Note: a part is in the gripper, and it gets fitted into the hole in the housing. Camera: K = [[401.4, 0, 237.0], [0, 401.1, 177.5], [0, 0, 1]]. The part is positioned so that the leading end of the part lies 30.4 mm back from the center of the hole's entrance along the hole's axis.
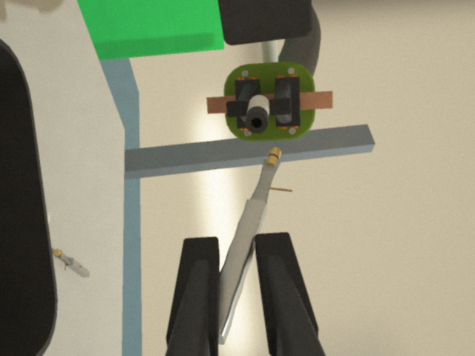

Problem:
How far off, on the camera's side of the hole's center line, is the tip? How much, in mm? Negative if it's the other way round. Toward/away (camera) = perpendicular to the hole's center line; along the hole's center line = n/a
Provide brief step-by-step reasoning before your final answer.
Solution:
Tip at (275, 151), hole at (256, 123)
Gap along the axis ≈ 30.4 mm
Pushed straight in, it lands at (276, 121)
Its miss has a component of 3.4 px towards the camera
Scale that way ≈ 2.11 px/mm
Offset = 3.4 / 2.11 = 1.6 mm
Answer: 1.6
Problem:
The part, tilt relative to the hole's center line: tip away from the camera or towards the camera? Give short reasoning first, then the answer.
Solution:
If it were straight, the part would be seen about 26° from end-on
It's seen about 39° from end-on
Its rear end leans 39 - 26 = 13° away from the camera, so its tip points towards the camera
Answer: Towards
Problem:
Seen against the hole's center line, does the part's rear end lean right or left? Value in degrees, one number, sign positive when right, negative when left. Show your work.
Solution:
Tip at (275, 151)
50 mm back along its center line: (239, 255)
If it were straight, that would be at (272, 233)
The difference has a component of 30.0 px left
At about 3.6 px/mm, that's 30.0 / 3.6 = 8.3 mm
Its rear end leans asin(8.3 / 50) = 10° that way, so its tip points right
Answer: -10
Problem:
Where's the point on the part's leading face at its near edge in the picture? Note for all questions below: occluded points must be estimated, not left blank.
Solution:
(275, 146)
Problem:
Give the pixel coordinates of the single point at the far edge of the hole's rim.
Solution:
(256, 127)
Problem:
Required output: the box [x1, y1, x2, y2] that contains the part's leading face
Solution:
[269, 146, 281, 156]
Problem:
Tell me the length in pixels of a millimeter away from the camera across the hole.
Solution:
2.1
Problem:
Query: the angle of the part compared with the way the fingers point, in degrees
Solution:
27
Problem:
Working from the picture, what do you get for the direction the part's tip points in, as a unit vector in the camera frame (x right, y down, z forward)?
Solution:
[0.27, -0.64, 0.72]
